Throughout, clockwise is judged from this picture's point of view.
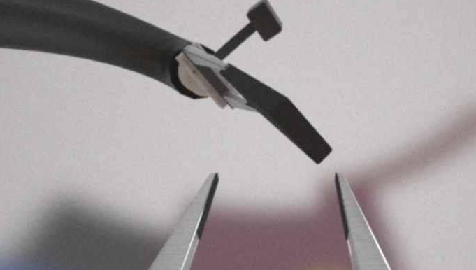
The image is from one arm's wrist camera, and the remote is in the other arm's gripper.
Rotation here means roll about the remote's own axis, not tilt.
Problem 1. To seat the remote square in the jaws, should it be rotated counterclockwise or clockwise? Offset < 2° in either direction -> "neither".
clockwise
